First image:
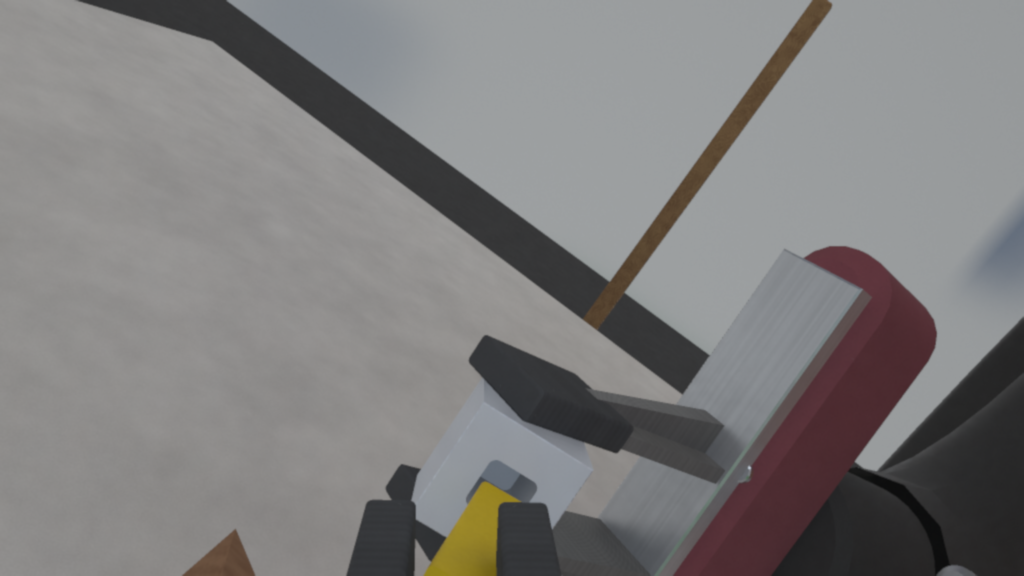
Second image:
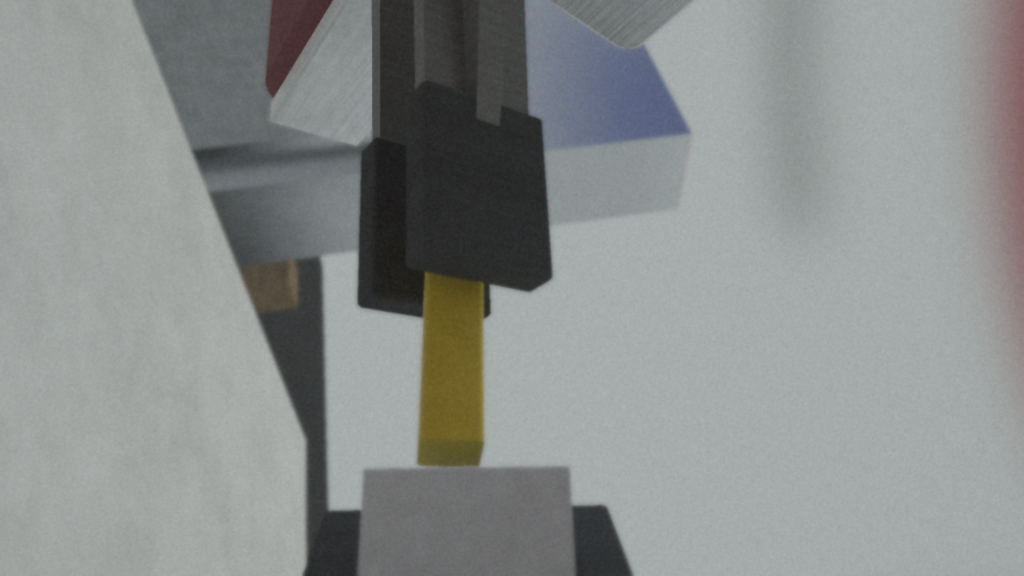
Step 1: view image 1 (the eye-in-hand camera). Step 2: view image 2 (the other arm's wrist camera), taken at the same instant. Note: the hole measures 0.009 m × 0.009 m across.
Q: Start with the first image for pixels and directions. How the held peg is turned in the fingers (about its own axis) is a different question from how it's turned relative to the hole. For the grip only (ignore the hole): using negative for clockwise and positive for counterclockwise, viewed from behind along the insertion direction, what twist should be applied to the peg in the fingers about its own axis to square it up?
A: 26.2°

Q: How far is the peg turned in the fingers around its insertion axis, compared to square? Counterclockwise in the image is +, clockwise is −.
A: -26.2°

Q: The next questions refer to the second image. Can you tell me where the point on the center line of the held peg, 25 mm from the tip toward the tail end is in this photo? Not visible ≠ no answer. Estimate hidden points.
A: [452, 288]

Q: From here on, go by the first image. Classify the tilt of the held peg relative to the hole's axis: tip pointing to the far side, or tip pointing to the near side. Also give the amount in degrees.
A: Far side, 6.9°

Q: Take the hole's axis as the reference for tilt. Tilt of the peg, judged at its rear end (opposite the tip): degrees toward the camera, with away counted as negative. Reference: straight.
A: 6.9°

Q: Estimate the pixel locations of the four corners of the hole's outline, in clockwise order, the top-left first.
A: [493, 456], [540, 485], [509, 530], [462, 502]

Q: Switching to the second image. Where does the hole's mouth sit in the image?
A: [467, 483]

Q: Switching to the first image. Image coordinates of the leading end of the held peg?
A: [493, 514]

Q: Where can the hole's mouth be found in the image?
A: [501, 494]

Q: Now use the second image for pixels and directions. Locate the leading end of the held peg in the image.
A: [449, 453]

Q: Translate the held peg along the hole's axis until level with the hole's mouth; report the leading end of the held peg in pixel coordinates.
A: [449, 484]

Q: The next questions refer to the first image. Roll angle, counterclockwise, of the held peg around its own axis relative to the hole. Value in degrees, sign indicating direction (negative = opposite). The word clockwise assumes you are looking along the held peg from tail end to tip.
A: 5.3

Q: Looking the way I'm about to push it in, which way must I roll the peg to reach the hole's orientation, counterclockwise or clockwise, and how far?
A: Clockwise, 5.3°.

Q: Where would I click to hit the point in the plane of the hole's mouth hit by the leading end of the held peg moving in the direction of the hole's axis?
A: [493, 504]

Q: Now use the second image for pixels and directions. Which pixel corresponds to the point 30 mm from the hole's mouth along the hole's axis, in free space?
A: [467, 260]

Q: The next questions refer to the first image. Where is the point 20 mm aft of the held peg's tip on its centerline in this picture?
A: [468, 562]

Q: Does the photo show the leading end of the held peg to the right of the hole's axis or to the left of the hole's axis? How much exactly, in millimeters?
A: Left, 1 mm

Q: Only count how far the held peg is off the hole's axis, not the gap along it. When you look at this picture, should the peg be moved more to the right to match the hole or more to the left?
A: right

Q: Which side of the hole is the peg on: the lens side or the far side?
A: the far side

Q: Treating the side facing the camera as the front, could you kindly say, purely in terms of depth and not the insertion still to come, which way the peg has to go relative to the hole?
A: Toward the front

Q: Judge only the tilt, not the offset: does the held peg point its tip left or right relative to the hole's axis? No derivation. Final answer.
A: Right

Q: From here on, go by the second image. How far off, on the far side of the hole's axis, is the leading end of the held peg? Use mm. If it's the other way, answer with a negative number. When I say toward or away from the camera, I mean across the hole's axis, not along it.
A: 0
